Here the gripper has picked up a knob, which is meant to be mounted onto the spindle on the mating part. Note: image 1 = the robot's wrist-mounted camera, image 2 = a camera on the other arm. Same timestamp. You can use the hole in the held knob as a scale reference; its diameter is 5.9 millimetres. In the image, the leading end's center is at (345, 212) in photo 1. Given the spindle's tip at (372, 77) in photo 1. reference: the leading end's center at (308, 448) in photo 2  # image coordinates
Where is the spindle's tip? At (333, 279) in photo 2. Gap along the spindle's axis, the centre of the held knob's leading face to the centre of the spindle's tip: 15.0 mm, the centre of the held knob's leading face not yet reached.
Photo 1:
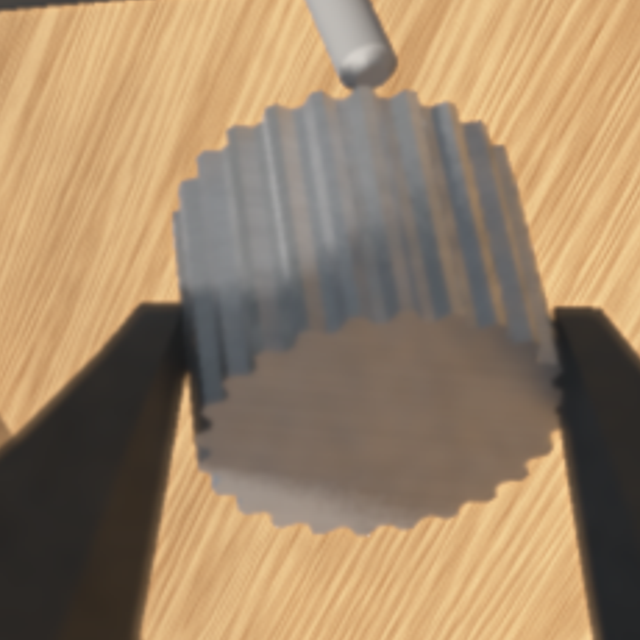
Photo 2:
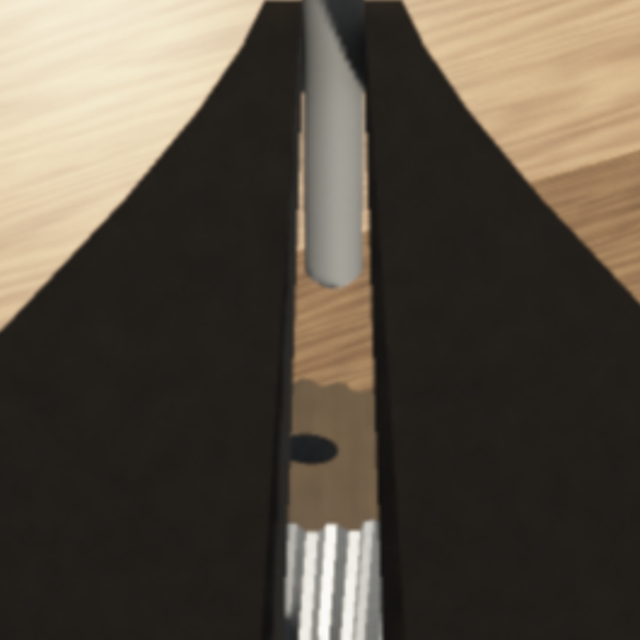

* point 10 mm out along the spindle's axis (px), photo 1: (406, 153)
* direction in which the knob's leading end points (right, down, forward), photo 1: [-0.13, -0.78, 0.61]
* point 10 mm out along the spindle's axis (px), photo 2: (333, 365)
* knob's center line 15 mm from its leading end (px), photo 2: (299, 584)
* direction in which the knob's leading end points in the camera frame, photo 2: [0.06, -0.96, -0.26]
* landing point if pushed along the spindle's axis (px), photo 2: (307, 318)
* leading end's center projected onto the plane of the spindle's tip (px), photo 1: (296, 94)

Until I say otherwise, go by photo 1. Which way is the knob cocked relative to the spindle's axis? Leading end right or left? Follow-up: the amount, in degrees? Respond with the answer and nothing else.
9° right

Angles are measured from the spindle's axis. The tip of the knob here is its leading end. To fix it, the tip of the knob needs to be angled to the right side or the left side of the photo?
It needs to be angled to the left side.
